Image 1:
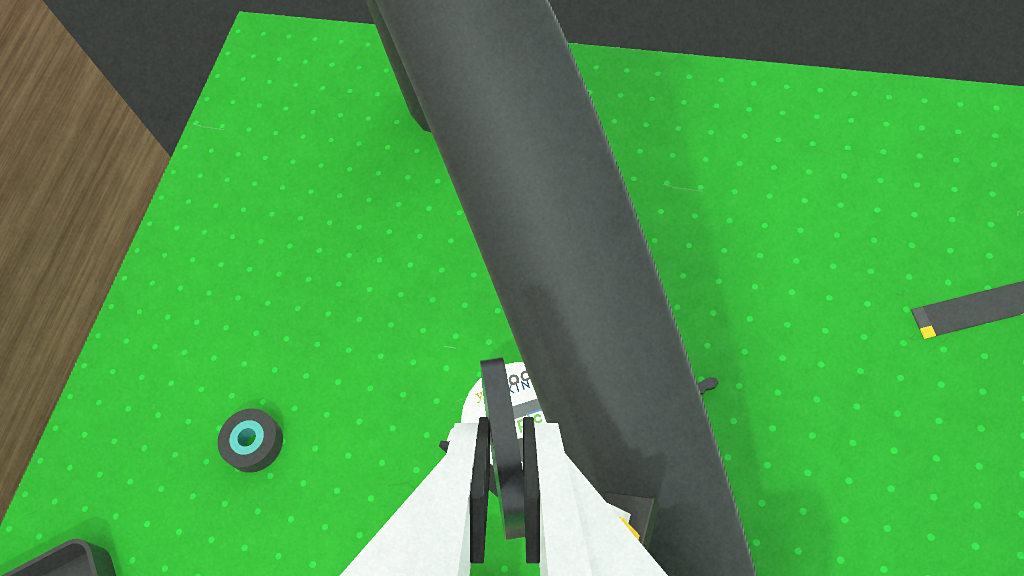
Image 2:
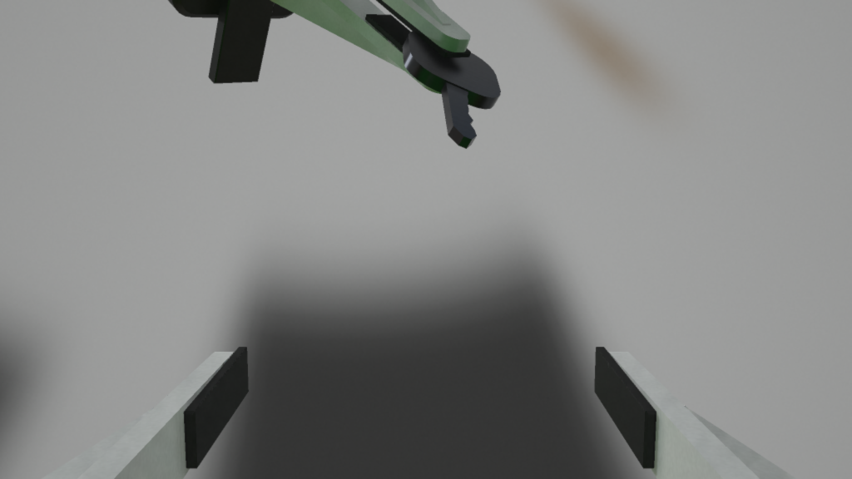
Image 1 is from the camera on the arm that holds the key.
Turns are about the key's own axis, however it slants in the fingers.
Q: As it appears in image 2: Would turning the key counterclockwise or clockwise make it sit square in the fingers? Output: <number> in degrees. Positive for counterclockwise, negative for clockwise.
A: +9
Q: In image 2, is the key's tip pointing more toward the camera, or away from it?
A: Toward
